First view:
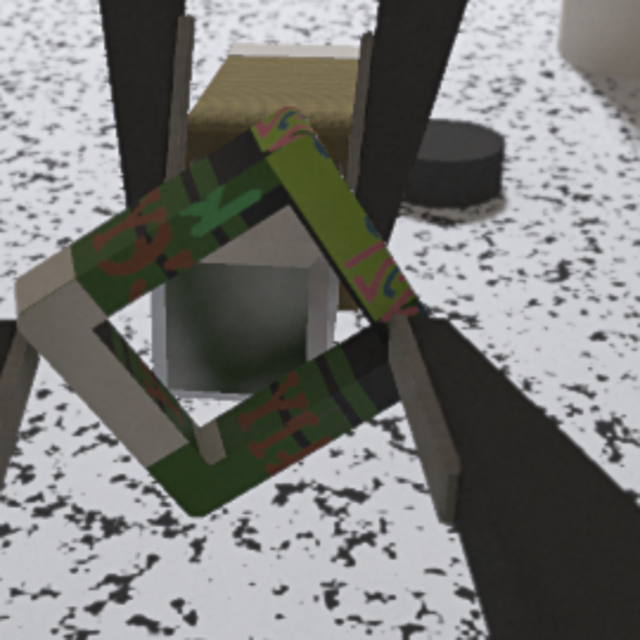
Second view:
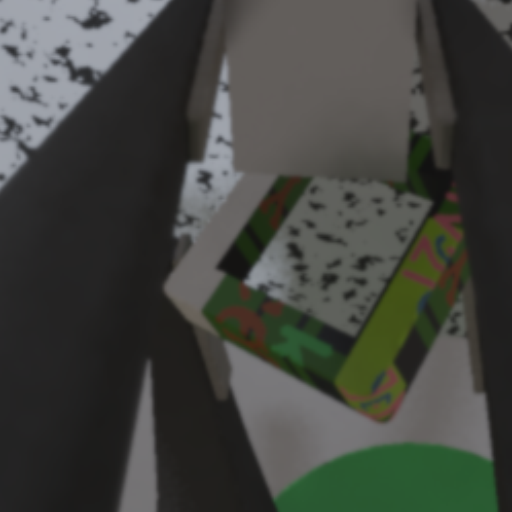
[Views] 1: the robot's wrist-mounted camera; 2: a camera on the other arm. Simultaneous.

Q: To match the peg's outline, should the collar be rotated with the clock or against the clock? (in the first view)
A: with
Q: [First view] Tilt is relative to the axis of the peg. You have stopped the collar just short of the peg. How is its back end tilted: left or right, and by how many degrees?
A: Right, 21°
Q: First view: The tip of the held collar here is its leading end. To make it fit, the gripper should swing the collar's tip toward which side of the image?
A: Right
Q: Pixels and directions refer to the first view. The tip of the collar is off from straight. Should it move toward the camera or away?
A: away
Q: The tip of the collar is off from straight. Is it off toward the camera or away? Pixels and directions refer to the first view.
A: toward
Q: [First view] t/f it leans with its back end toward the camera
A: false
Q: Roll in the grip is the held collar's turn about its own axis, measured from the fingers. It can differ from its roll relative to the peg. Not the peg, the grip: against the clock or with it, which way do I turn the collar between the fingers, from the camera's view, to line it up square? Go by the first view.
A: with
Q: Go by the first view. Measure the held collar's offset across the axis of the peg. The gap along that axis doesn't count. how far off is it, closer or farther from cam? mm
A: closer, 6.6 mm
